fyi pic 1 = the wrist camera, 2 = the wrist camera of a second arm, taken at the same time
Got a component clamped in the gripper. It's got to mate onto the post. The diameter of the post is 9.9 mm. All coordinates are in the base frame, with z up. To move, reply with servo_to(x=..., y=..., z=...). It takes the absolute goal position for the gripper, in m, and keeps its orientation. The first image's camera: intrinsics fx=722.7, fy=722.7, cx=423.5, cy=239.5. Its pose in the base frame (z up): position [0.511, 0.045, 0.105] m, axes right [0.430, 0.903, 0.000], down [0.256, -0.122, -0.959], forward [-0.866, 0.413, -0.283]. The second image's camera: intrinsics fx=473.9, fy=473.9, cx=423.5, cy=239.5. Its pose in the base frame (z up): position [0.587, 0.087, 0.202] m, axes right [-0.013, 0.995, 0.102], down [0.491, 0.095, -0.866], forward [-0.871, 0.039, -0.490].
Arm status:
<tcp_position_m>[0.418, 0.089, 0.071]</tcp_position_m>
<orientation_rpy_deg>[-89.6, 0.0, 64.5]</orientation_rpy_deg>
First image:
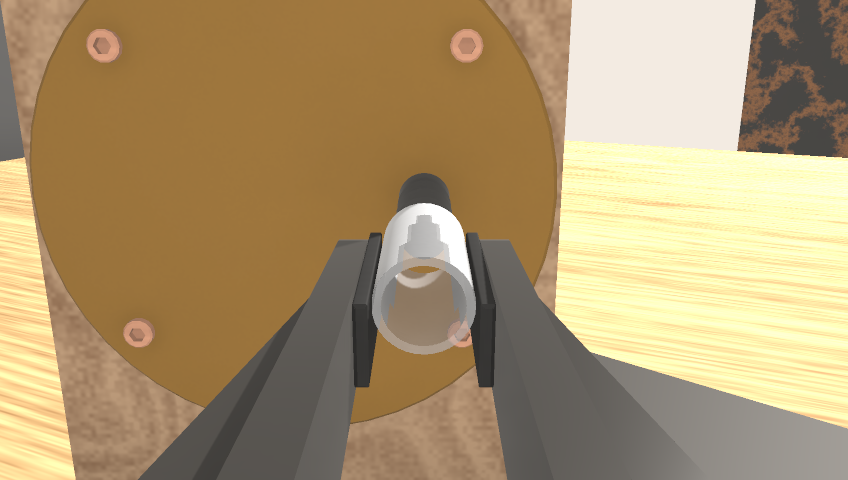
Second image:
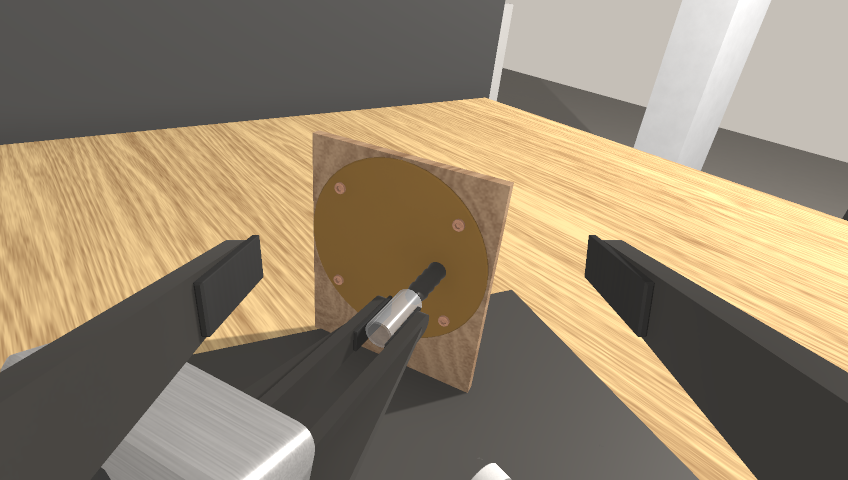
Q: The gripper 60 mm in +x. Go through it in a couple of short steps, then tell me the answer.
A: Now at [0.418, 0.089, 0.071]
Move by [0.060, 0.000, 0.000]
x: 0.418 + 0.060 = 0.478
y: 0.089 + 0.000 = 0.089
z: 0.071 + 0.000 = 0.071
Final answer: servo_to(x=0.478, y=0.089, z=0.071)
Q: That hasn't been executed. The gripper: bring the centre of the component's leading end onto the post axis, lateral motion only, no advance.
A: servo_to(x=0.418, y=0.089, z=0.071)
